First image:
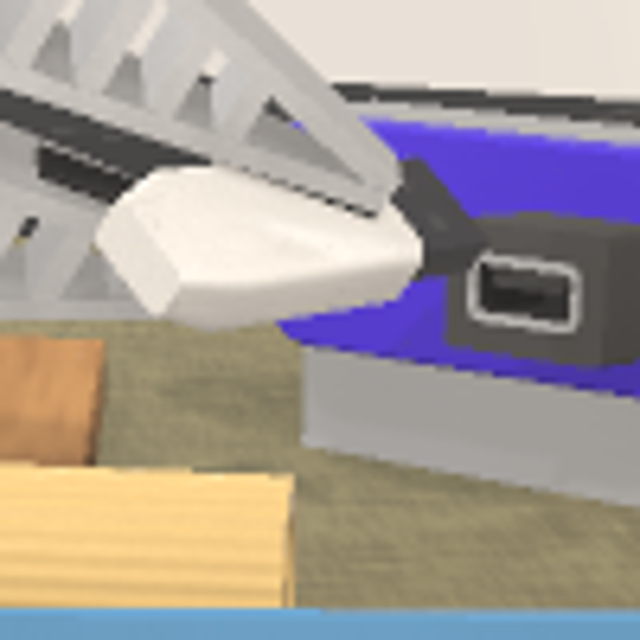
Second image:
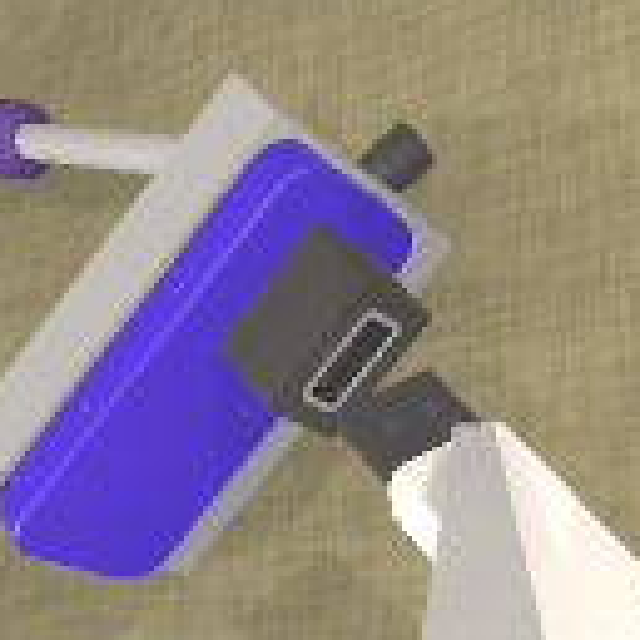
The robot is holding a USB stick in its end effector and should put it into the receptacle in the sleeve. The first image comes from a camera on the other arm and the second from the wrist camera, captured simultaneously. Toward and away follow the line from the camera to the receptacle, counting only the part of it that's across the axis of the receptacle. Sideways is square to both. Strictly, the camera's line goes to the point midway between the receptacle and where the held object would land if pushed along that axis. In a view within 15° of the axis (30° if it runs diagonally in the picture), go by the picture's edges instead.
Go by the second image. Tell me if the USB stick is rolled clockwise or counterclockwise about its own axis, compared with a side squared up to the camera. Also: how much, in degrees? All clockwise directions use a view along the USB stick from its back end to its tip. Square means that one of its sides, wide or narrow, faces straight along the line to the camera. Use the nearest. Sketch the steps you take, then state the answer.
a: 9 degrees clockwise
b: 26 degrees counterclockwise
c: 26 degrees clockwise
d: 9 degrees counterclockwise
Across its tip, its midline runs from (340, 423) to (429, 380)
Square to the camera, that would run from (346, 437) to (424, 365)
So it's rolled about 26° clockwise
Answer: c
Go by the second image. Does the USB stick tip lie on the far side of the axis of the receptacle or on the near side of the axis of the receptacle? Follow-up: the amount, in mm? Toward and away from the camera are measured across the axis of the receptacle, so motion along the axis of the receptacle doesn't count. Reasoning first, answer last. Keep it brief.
The second image: tip at (385, 401), receptacle at (351, 361)
The first image: tip at (445, 214), receptacle at (523, 293)
Let g be the gap along the axis, d the offset away from the second image's camera, and s the offset to the right in the second image
s ≈ -0.1 mm
In the second image it looks 5.9 mm out along the axis: 0.75 g + 0.66 d = 5.9
In the first image it looks -8.7 mm across the axis (down is positive): 0.9 d + 0.43 s = -8.7
Solving: g = 16.3 mm, d = -9.6 mm
Answer: near side, 9.6 mm
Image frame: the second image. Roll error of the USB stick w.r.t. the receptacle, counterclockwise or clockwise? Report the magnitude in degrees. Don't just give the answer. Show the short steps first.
Across its tip, its midline runs from (340, 423) to (429, 380)
Matched to the receptacle, that would run from (352, 441) to (419, 360)
So it's rolled about 40° clockwise
Answer: clockwise, 40 degrees
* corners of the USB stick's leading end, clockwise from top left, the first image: (421, 155), (492, 241), (469, 273), (399, 187)
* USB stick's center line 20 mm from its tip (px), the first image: (314, 233)
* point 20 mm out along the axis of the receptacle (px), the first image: (402, 308)
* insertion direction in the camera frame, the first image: [0.63, -0.20, 0.75]
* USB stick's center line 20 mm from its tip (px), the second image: (488, 512)
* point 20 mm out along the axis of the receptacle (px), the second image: (437, 457)
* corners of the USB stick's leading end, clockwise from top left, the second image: (338, 408), (429, 365), (430, 394), (341, 436)
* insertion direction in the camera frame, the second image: [-0.57, -0.61, 0.55]
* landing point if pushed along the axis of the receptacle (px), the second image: (315, 322)
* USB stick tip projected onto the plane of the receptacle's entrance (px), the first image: (543, 205)
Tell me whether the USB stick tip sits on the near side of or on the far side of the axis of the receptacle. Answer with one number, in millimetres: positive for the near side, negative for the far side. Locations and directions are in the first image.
3.9
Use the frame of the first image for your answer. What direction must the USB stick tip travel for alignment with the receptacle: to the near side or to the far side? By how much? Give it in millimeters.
far side, 3.9 mm
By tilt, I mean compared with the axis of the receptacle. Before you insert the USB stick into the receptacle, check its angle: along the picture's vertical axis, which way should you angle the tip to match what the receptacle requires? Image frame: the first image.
Down
